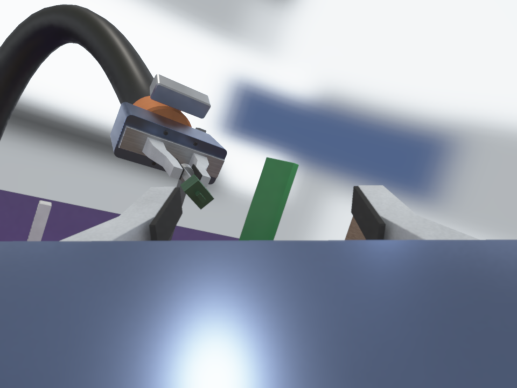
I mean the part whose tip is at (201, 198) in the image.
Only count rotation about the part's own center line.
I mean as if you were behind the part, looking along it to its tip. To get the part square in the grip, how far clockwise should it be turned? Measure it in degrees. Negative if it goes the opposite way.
30
